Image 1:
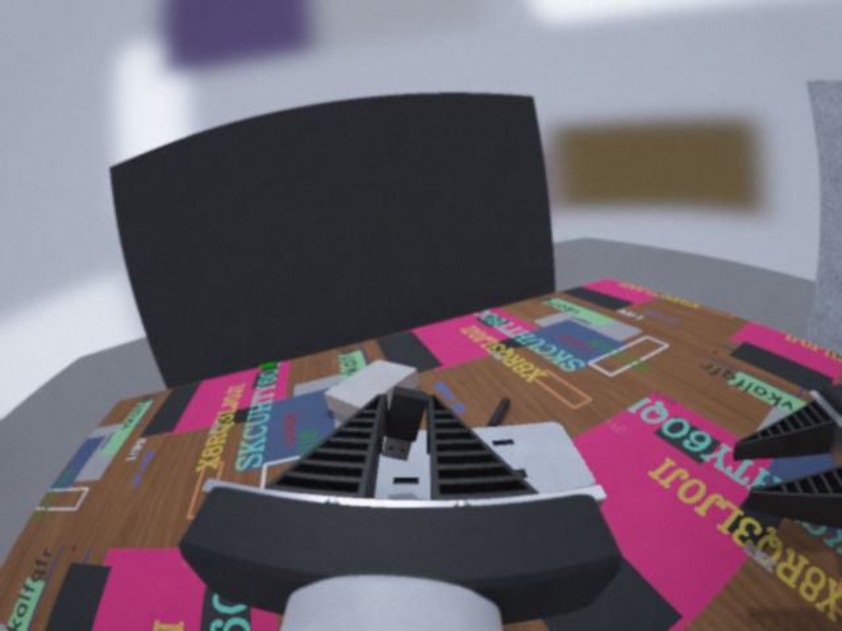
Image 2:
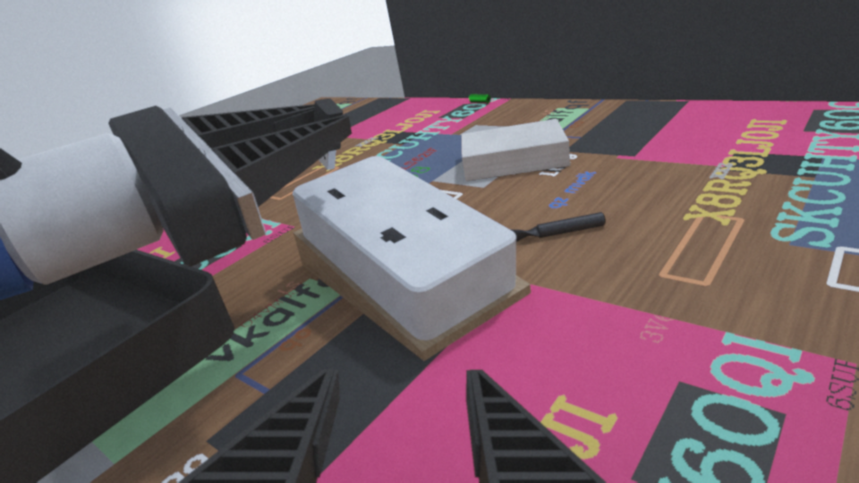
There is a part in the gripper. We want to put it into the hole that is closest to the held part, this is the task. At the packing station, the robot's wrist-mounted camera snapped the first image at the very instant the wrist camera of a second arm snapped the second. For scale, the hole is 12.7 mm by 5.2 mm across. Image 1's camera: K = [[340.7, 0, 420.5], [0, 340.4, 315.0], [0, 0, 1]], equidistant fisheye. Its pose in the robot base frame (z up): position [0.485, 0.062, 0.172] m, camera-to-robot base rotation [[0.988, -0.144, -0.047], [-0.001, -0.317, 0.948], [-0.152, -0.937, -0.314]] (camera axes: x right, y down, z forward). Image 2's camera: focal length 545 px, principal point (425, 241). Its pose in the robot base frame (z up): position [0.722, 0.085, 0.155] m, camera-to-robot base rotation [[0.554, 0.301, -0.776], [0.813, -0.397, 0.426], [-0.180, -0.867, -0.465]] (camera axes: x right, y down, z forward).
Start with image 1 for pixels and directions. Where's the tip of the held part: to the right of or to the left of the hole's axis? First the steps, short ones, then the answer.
Tip at (394, 456), hole at (406, 480)
Gap along the axis ≈ 16.6 mm
Pushed straight in, it lands at (396, 481)
Its miss has a component of 9.9 px to the left
Scale that way ≈ 2.05 px/mm
Offset = 9.9 / 2.05 = 4.8 mm
Final answer: Left
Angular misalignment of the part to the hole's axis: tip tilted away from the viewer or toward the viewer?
Toward
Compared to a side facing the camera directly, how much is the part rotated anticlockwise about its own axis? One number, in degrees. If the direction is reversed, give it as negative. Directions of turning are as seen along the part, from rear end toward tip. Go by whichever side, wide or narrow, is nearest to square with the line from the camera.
5
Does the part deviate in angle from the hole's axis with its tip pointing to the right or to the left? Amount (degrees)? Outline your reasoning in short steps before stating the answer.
Tip at (394, 456)
30 mm back along its center line: (408, 400)
If it were straight, that would be at (391, 403)
The difference has a component of 17.2 px to the right
At about 2.37 px/mm, that's 17.2 / 2.37 = 7.3 mm
Its rear end leans asin(7.3 / 30) = 14° that way, so its tip points to the left
Final answer: Left, 14°
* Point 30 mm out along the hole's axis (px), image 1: (404, 434)
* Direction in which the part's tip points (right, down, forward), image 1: [-0.23, 0.96, 0.16]
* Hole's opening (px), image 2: (336, 193)
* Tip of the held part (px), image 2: (325, 163)
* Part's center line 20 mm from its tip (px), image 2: (327, 130)
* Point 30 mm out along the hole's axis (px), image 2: (325, 142)
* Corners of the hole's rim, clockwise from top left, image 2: (326, 191), (334, 187), (346, 196), (337, 199)
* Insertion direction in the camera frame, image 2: [0.09, 0.81, 0.57]
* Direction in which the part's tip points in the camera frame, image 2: [-0.17, 0.74, 0.65]
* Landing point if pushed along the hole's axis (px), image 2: (331, 190)
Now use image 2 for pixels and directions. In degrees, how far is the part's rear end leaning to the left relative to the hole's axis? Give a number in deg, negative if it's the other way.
-13
